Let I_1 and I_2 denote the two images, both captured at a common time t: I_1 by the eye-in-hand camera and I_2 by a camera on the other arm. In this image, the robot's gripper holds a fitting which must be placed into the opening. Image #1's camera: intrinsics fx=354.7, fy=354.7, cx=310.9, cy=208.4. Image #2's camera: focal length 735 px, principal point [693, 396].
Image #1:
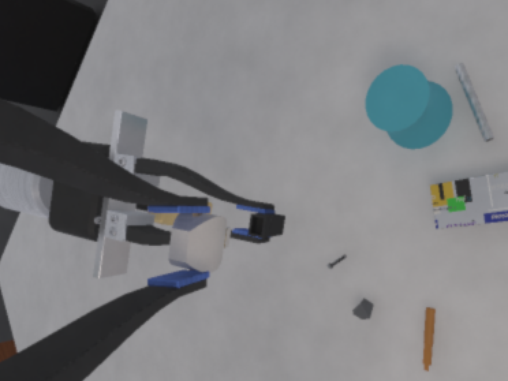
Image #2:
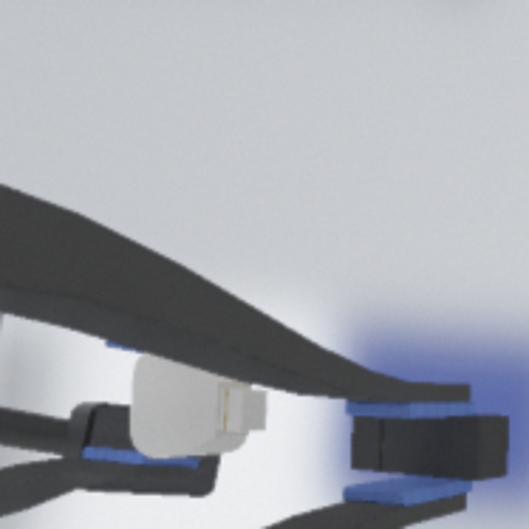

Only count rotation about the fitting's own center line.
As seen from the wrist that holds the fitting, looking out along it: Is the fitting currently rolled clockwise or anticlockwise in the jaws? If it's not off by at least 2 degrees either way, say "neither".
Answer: clockwise
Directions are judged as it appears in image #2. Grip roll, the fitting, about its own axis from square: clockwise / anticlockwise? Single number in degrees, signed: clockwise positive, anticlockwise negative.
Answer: -9
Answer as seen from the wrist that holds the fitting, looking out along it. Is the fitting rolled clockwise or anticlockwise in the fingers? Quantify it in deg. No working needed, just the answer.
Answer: 9 degrees clockwise
